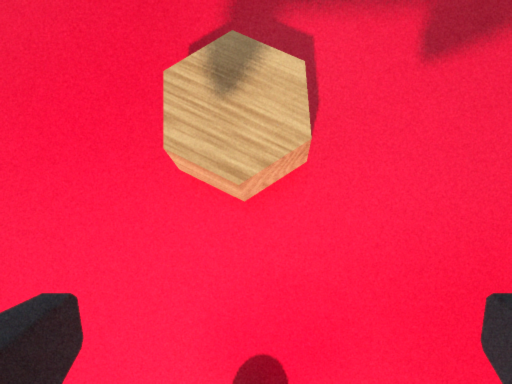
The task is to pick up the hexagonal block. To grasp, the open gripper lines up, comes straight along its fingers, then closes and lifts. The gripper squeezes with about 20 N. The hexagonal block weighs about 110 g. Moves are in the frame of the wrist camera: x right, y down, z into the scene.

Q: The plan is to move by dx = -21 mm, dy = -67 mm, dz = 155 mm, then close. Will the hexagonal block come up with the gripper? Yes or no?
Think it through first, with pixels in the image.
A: Open fingertips: [153, 122] and [302, 120]
Their height above the table: 18 mm
Way in: a finger hits the hexagonal block at [306, 136].
Answer: No
